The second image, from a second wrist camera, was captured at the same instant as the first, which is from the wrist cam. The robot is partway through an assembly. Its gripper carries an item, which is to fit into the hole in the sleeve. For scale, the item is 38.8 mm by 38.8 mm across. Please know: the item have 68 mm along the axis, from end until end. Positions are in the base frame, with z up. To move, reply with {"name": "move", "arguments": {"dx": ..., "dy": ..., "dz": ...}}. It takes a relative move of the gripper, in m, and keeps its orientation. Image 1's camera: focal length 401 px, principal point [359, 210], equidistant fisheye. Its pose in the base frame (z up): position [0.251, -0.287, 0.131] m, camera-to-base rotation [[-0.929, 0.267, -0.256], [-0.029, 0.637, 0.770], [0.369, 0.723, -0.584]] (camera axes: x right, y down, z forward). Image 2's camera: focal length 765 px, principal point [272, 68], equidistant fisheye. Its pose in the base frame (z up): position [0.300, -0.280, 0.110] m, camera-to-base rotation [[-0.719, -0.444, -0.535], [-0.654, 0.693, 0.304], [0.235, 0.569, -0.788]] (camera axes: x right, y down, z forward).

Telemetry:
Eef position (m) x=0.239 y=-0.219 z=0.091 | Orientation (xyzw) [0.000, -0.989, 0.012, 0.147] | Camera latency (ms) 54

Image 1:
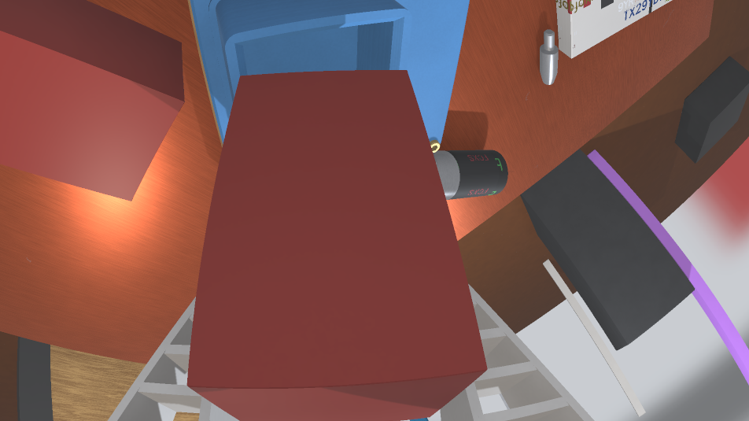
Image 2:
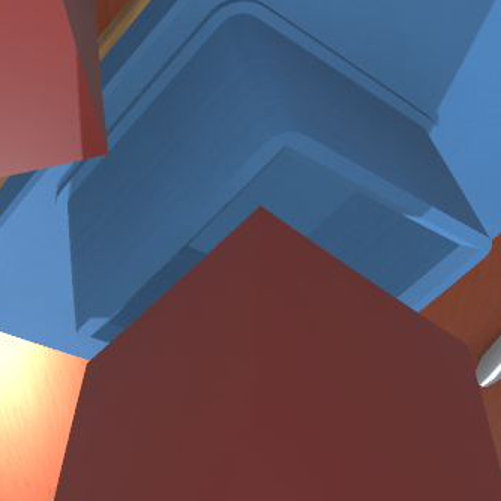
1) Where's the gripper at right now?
x=0.239 y=-0.219 z=0.091
